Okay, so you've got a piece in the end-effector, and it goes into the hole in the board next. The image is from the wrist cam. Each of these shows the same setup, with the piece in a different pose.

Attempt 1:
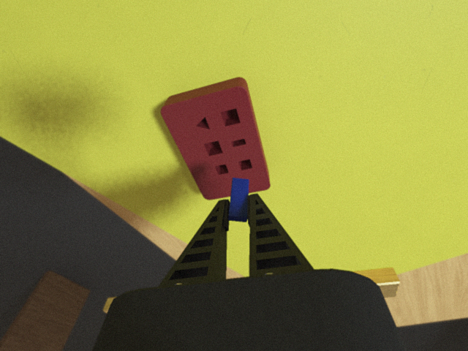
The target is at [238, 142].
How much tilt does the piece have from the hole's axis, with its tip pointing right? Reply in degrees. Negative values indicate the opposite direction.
2
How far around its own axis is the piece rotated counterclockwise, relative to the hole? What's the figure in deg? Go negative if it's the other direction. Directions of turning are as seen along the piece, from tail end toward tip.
-21
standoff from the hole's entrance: 43.2 mm

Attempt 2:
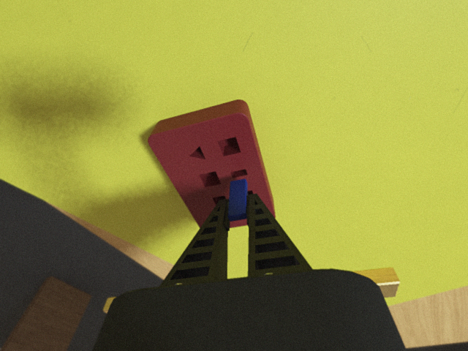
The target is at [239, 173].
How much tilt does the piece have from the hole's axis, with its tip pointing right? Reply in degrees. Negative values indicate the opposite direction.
0
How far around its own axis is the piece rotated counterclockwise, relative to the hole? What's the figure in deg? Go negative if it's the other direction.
0
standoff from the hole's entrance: 9.2 mm

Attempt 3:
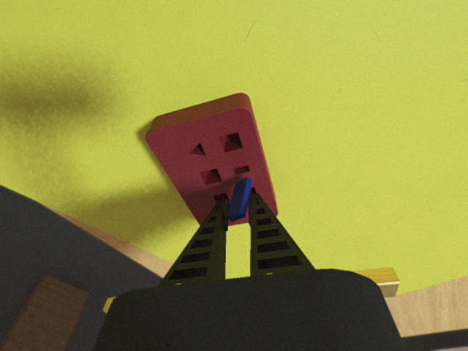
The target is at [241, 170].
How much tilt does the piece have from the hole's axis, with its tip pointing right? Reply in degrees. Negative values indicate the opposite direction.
11
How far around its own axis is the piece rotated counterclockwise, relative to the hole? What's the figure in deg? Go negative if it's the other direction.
23
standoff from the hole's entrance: 6.6 mm

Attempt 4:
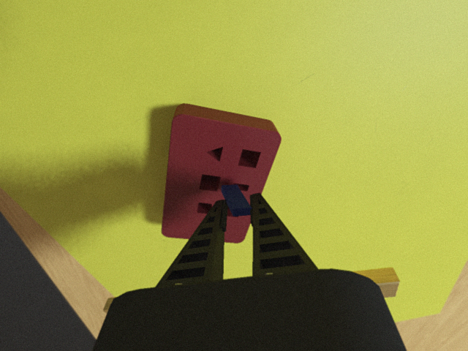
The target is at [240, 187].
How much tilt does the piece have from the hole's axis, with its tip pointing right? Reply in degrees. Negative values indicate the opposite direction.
-12
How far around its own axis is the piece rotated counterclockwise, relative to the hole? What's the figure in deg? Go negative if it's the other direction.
6
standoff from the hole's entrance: 2.2 mm

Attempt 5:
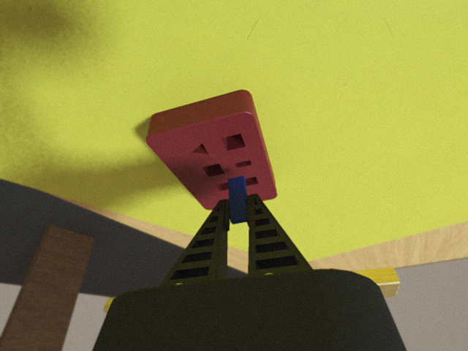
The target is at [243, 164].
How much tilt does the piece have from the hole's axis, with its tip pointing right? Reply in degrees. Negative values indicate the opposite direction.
-1
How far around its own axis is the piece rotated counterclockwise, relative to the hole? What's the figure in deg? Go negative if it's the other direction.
0
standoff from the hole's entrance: 11.7 mm
